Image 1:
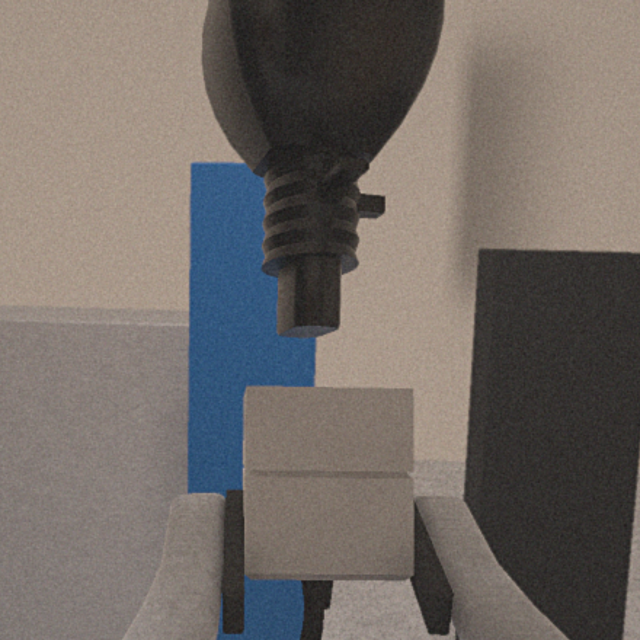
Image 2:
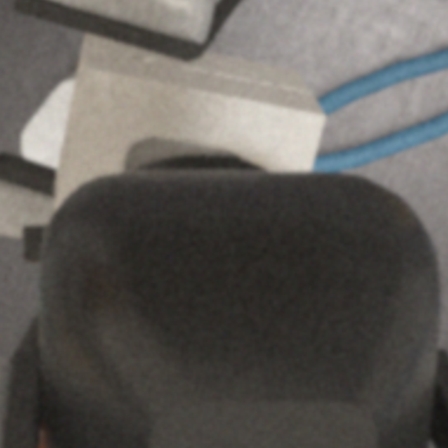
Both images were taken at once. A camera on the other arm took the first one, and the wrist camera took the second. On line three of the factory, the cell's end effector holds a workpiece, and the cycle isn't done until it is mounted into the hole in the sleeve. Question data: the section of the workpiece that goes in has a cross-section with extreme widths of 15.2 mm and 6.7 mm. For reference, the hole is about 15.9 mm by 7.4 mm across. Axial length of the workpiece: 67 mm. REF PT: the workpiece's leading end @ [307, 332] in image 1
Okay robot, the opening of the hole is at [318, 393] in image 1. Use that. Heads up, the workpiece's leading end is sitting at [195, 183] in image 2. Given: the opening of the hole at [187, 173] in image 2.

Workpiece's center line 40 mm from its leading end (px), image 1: [314, 62]
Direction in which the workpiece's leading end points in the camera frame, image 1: [-0.03, 1.00, -0.08]
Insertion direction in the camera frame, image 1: [-0.01, 1.00, -0.08]
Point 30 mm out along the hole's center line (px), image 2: [208, 264]
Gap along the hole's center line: 9 mm
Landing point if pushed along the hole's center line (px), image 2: [190, 160]
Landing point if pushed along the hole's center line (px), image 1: [306, 393]
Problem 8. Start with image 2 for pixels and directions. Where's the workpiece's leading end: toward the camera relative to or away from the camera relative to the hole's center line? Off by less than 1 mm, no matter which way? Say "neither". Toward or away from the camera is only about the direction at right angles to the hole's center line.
Toward
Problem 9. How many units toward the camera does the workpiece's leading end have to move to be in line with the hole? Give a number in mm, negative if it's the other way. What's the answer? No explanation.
-2
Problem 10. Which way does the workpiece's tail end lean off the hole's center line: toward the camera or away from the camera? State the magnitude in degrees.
Away, 1°
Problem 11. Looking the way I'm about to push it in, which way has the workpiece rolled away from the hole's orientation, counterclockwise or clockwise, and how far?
Counterclockwise, 12°.
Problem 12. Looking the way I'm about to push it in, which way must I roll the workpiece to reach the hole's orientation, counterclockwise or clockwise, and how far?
Clockwise, 12°.
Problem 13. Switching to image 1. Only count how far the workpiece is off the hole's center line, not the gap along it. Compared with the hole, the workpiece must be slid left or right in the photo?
Right
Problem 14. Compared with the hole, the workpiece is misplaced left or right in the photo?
Left
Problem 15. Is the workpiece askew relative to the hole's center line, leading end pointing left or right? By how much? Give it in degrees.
Left, 1°
